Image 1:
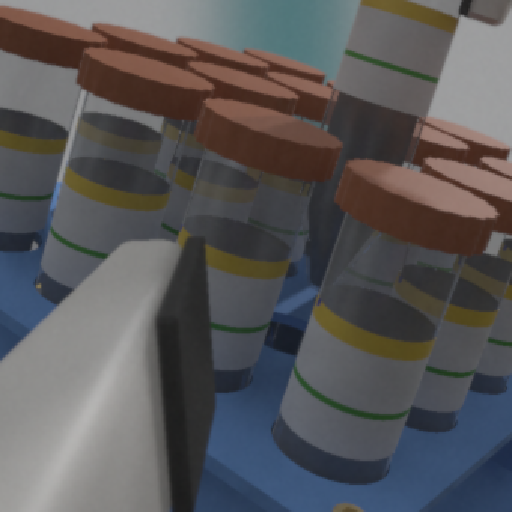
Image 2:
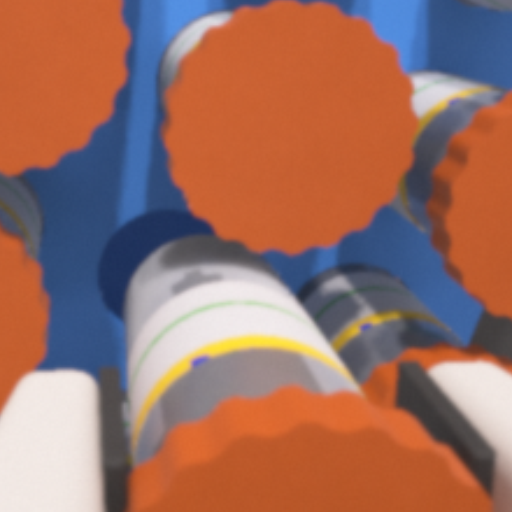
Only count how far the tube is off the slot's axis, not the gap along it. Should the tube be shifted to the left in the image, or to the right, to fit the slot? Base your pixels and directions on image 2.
It should be shifted to the left.

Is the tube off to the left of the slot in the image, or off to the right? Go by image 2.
It's off to the right.

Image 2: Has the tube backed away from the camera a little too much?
No

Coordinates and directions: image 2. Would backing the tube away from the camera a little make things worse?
No

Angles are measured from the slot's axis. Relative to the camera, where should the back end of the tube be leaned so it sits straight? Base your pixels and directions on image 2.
Away from the camera

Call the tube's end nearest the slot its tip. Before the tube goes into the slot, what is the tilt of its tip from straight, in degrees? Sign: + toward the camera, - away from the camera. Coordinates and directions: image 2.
-2.8°
